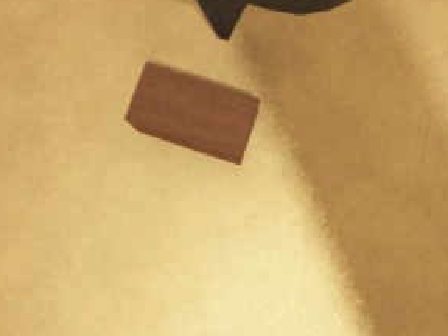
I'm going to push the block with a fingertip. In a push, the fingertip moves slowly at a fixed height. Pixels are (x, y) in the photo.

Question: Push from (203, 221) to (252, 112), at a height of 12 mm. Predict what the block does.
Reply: It slides, and turns counterclockwise by about 50° (seen from above).
